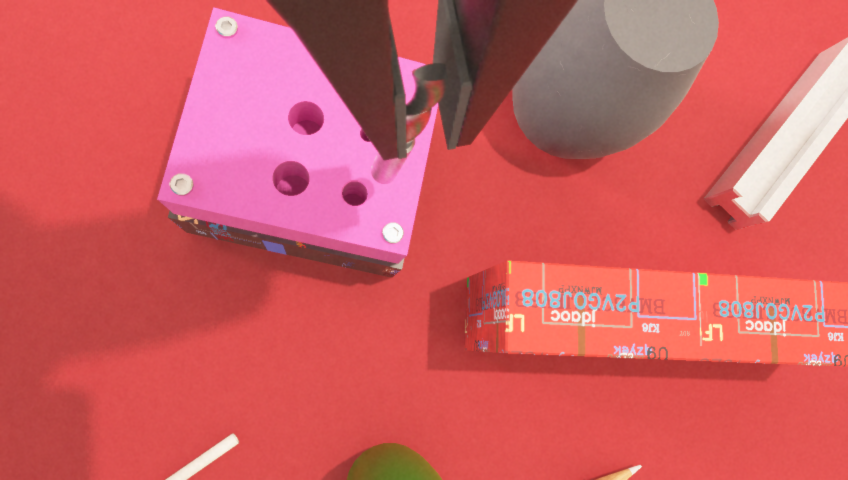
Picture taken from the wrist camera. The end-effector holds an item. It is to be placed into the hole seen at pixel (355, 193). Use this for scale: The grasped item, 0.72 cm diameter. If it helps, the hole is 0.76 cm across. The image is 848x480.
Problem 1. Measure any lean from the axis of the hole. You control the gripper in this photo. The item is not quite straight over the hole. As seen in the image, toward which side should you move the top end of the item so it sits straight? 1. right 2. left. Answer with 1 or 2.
2
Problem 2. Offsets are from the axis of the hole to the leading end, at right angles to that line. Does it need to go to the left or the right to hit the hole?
left
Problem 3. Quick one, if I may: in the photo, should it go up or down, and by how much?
Down, 2.7 mm
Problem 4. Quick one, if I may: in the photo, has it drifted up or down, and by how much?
Up, 2.7 mm
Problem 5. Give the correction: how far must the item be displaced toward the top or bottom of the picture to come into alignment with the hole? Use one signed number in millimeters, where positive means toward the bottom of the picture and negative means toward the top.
+2.7 mm
